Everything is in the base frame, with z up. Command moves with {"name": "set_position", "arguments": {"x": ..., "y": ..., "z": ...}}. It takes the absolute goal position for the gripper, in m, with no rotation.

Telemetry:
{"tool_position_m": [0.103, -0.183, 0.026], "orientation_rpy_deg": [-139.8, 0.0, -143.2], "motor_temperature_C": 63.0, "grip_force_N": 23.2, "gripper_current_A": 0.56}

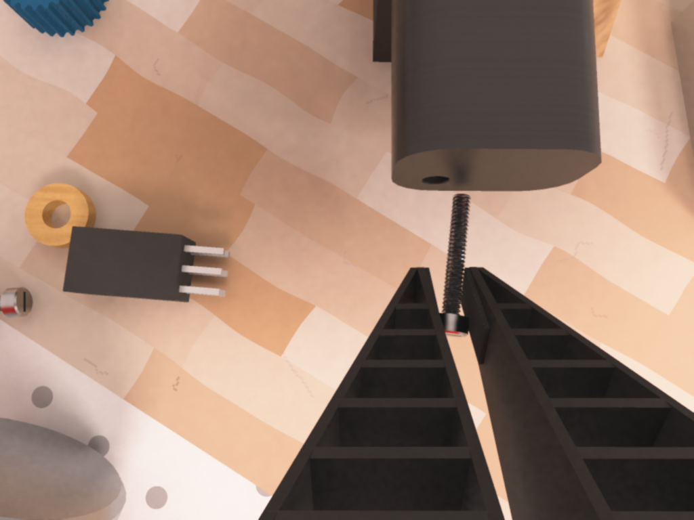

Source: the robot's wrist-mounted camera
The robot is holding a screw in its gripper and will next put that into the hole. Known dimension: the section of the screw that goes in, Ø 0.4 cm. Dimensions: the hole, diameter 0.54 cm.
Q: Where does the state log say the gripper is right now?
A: [0.103, -0.183, 0.026]
